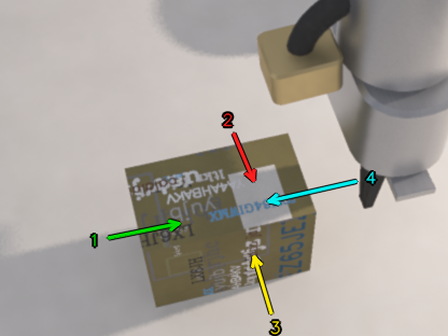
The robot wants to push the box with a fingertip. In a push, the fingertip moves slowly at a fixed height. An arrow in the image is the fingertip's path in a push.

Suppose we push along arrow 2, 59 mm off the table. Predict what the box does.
It slides, and turns clockwise by about 20° (seen from above).

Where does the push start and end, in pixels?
From [233, 134] to [253, 179]
